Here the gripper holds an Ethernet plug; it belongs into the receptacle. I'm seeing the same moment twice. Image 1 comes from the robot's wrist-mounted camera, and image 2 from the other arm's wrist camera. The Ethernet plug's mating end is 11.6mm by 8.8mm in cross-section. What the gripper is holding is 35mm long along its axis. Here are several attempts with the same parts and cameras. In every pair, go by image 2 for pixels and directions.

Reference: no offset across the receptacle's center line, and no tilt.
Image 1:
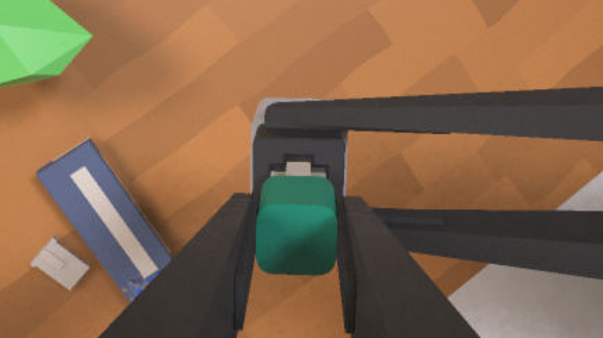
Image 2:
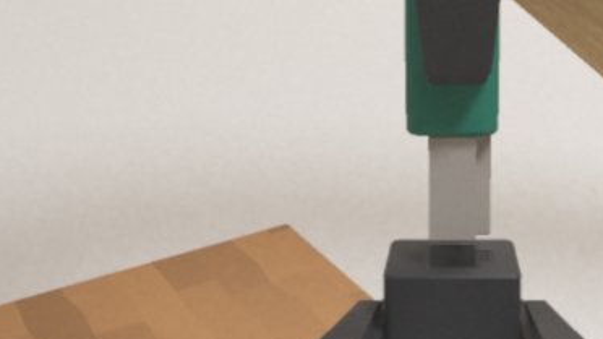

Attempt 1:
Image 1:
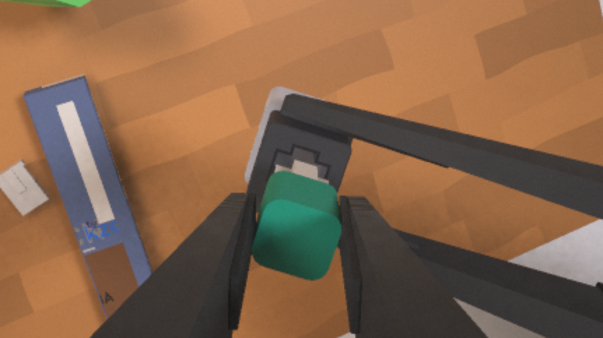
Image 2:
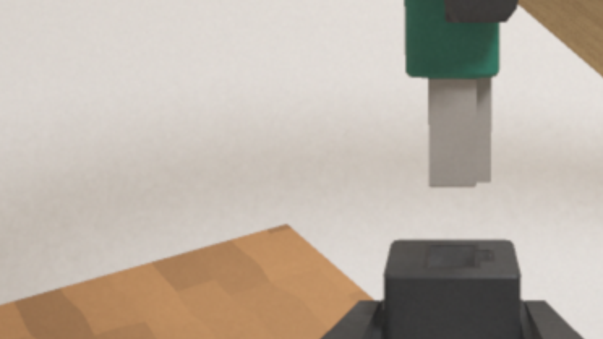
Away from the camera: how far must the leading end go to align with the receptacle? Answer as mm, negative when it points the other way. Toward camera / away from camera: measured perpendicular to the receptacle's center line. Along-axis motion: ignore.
0.0

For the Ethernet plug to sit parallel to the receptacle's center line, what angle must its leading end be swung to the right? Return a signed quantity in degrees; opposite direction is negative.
0

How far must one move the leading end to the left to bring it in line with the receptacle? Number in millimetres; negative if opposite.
0.0

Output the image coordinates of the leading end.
(452, 179)

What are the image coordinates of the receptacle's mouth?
(452, 255)

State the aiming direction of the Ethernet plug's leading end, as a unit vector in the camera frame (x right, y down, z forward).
[0.00, 0.95, 0.31]

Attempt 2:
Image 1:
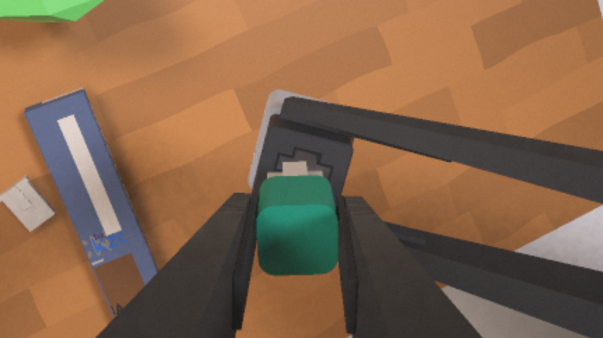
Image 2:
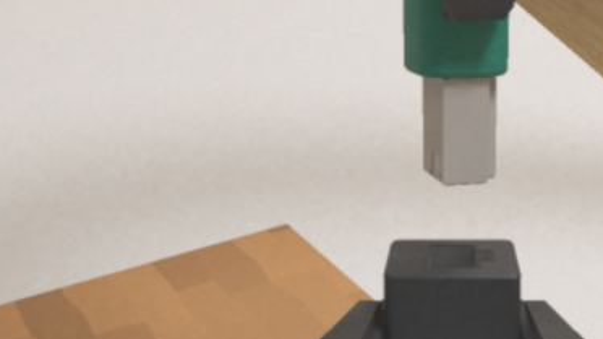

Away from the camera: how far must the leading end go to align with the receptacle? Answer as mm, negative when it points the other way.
-1.5

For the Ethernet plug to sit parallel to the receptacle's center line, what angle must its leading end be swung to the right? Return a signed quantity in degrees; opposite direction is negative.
0

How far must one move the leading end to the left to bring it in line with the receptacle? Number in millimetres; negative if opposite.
0.4

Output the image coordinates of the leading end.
(454, 177)

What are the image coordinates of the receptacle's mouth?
(452, 255)

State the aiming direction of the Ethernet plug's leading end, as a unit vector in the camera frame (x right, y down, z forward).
[0.00, 0.95, 0.32]

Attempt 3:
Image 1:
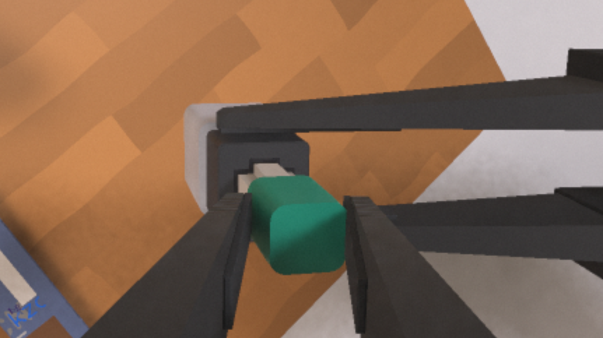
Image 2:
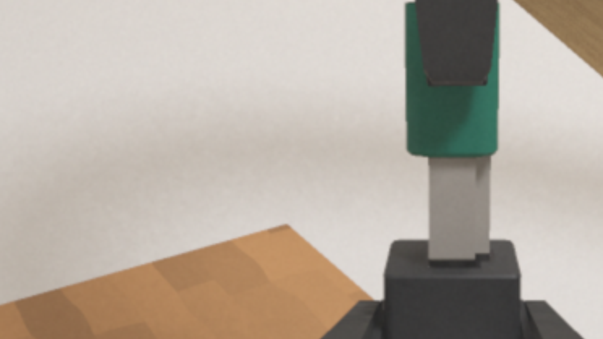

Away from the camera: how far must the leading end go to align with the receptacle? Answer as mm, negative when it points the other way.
0.0

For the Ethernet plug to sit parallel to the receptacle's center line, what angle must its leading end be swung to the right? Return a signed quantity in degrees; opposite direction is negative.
0

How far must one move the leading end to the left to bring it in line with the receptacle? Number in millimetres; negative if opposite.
0.0

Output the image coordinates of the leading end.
(452, 249)

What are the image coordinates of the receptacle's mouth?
(452, 255)

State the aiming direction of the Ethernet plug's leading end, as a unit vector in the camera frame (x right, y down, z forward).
[0.00, 0.95, 0.31]

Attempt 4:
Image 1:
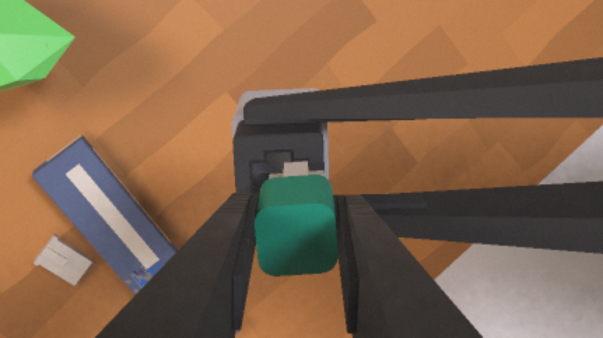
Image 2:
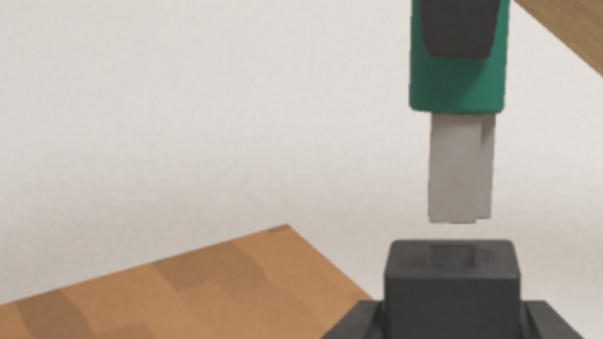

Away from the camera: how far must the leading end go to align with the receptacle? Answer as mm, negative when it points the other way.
4.1

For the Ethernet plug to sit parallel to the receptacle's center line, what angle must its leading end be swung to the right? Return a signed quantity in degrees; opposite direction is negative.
2

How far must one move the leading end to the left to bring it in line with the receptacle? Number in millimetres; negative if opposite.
-0.2

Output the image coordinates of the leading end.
(451, 214)

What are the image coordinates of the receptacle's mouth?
(452, 255)

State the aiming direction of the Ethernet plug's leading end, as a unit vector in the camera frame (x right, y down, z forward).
[-0.04, 0.95, 0.30]

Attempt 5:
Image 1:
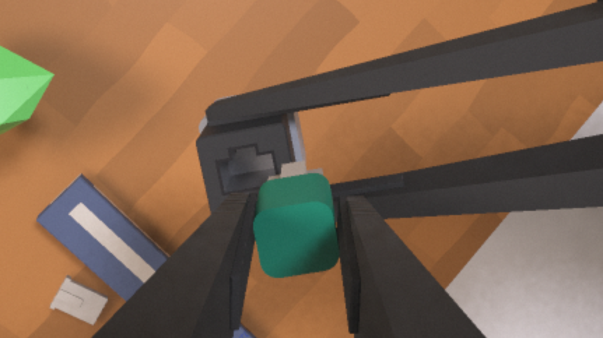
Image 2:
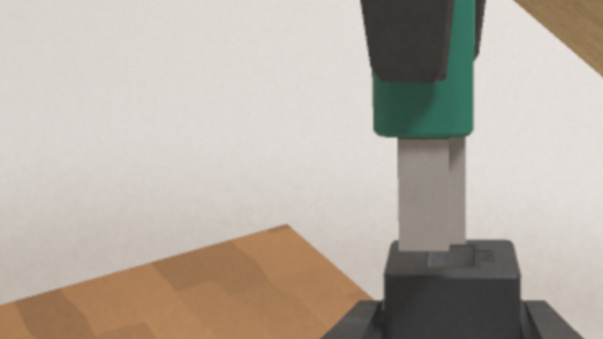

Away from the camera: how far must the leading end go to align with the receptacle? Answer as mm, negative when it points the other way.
10.5

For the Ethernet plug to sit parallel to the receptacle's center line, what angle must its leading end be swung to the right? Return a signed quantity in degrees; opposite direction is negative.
0

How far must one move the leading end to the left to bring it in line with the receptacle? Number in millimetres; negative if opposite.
-3.8

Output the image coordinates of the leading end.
(425, 240)

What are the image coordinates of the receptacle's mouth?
(452, 255)

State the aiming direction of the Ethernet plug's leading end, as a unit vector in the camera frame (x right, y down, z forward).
[0.00, 0.95, 0.31]
